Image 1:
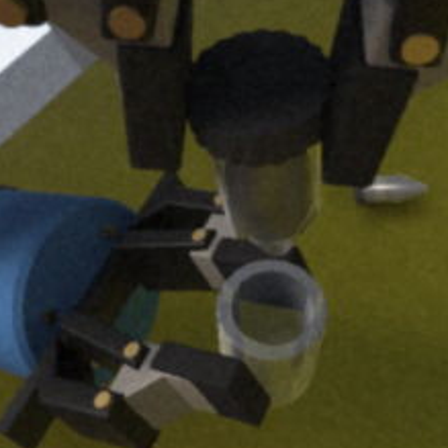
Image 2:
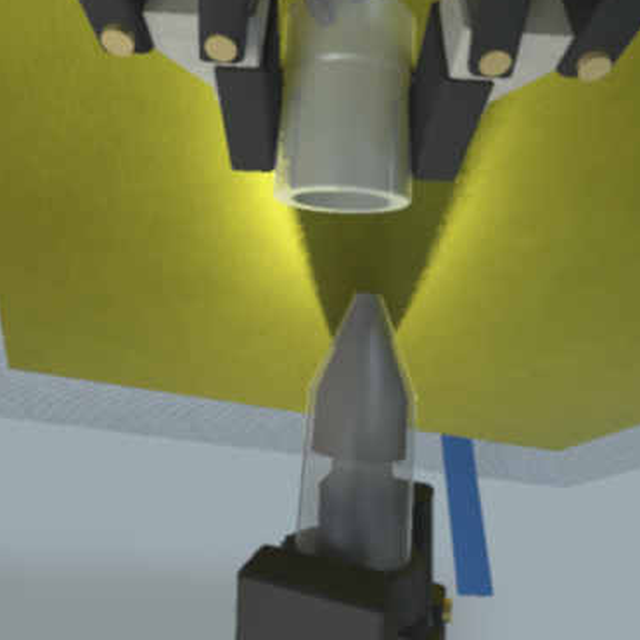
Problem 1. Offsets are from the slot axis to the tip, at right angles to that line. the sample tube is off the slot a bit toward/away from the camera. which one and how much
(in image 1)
away, 6.3 mm

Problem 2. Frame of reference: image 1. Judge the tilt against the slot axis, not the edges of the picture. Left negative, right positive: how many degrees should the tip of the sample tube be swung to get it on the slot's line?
-6°

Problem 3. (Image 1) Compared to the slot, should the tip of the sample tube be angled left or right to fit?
Left.

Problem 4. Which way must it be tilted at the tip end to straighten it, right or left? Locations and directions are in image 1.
left
